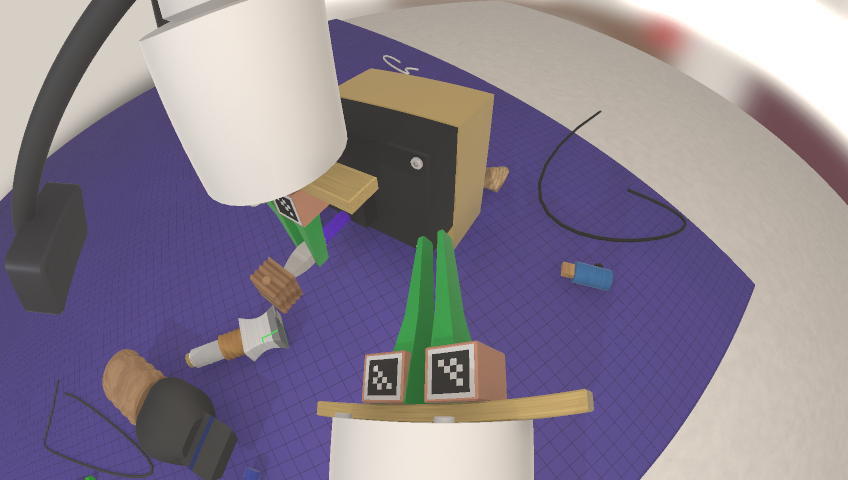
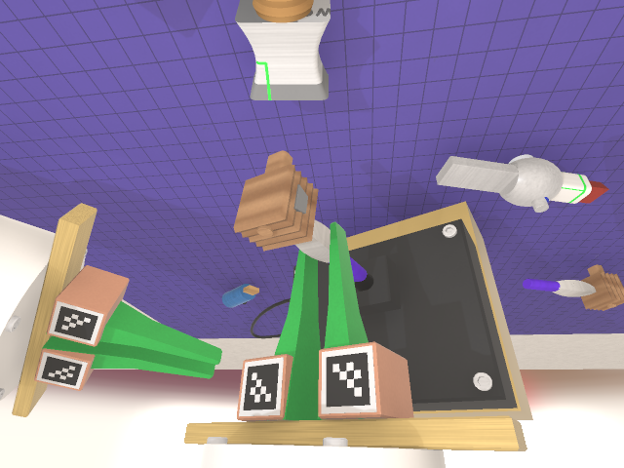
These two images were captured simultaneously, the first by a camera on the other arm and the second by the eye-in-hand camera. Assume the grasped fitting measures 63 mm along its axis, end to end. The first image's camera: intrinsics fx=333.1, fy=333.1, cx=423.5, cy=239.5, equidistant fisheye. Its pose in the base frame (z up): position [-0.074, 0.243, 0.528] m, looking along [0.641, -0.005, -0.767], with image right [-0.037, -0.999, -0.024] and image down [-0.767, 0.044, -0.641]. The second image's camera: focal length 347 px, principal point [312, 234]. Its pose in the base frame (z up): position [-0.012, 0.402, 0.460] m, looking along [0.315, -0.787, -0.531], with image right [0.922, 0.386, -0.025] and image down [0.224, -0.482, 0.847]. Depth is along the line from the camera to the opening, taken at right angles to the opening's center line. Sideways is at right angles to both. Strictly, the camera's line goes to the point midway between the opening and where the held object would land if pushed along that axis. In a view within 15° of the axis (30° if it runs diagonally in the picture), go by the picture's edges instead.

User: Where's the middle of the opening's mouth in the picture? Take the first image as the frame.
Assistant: [349, 208]
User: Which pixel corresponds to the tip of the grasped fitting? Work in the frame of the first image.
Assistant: [345, 215]
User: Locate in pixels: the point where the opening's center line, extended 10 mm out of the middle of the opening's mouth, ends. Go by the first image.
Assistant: [337, 219]
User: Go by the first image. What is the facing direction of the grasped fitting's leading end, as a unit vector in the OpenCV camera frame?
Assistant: [0.53, -0.66, 0.54]
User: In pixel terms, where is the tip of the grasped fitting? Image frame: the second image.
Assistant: [358, 275]
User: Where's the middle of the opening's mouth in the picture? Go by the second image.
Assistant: [363, 282]
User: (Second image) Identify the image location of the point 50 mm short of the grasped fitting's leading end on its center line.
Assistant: [288, 218]
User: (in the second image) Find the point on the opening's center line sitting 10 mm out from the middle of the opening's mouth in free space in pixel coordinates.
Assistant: [352, 273]
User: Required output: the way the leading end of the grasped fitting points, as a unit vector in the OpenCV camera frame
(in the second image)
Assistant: [0.55, 0.45, 0.70]
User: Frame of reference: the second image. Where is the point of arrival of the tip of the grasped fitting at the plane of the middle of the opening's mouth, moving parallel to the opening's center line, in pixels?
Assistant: [363, 278]
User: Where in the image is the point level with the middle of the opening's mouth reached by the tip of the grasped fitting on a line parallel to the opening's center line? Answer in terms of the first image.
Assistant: [349, 211]
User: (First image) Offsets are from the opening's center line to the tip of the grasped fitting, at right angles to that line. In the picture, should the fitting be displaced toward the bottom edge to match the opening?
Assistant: No
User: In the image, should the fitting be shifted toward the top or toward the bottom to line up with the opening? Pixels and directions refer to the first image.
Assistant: Toward the top
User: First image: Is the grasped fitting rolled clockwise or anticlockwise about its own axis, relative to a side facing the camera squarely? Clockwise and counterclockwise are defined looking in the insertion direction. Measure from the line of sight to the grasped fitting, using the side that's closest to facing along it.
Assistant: Anticlockwise
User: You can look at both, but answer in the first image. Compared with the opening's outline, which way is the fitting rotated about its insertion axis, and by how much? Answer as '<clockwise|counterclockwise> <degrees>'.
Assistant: clockwise 6
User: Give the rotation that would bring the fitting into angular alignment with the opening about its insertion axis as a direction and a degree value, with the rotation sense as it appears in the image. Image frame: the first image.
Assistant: anticlockwise 6 deg
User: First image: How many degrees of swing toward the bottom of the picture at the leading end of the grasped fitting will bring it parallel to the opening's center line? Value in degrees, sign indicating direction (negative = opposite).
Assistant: 0
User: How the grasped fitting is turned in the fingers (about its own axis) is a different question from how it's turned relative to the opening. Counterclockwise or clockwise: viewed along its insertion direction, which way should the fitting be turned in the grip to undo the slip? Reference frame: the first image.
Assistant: It should be turned counterclockwise in the grip.
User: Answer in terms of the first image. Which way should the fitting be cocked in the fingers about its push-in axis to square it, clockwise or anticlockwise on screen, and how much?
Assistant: anticlockwise, 6°
